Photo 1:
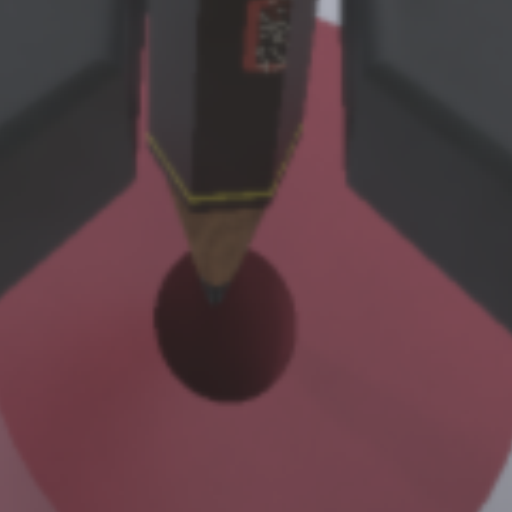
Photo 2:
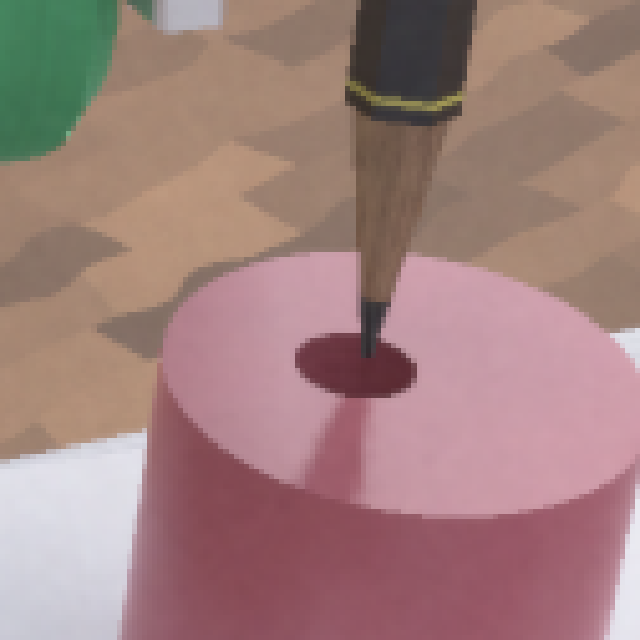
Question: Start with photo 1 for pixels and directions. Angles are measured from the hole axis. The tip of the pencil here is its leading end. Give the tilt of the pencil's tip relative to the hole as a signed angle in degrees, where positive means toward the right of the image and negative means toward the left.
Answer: +11°

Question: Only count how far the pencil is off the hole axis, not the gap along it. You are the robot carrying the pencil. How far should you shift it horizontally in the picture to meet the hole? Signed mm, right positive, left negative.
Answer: +1 mm

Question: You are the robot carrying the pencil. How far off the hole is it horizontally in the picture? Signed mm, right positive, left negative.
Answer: -1 mm

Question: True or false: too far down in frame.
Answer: False

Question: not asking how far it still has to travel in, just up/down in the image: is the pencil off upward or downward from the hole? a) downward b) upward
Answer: b

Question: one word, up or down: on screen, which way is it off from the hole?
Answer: up

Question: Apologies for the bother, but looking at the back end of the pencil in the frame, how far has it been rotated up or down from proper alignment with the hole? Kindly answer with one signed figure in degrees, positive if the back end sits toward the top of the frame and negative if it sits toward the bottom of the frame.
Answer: +4°

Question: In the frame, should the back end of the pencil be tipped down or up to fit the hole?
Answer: down
